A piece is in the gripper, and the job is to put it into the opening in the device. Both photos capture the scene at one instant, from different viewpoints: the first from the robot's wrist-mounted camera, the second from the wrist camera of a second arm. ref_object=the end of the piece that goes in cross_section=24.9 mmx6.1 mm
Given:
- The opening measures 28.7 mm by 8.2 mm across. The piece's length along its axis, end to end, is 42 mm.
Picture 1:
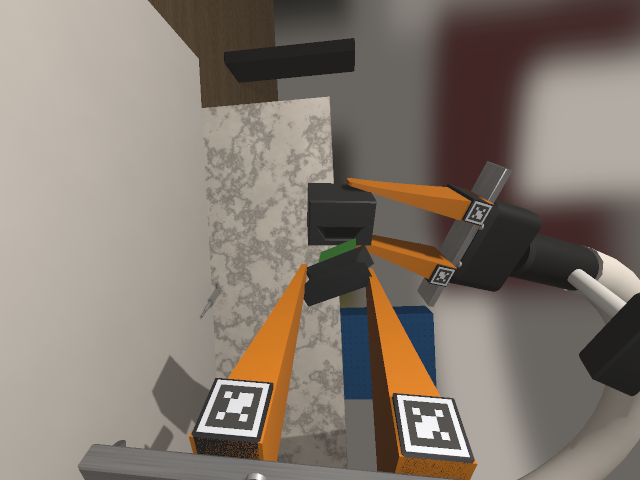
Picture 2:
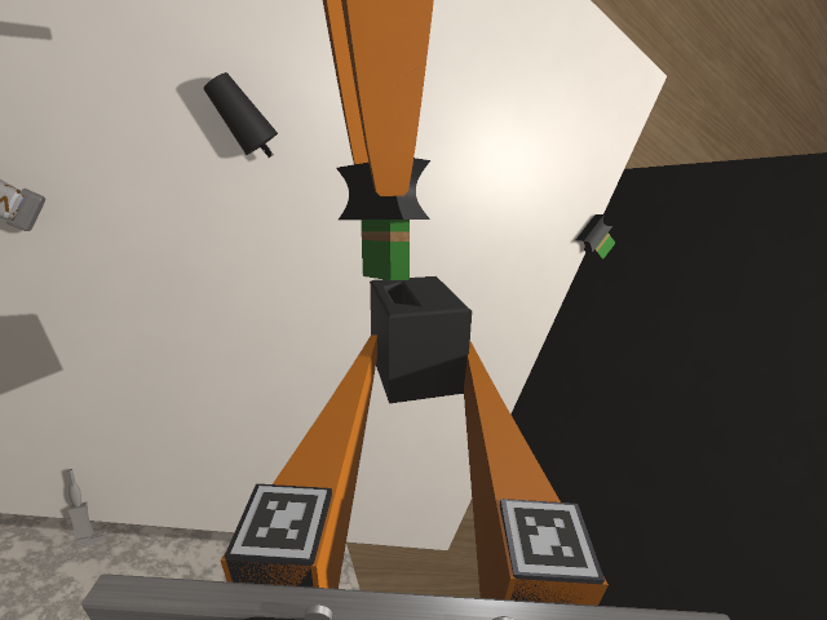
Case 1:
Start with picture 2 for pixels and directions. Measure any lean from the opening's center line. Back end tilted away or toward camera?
away
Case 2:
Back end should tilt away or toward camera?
toward
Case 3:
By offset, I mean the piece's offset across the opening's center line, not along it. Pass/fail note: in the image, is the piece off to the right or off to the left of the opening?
Off to the left
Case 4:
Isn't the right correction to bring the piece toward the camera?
No
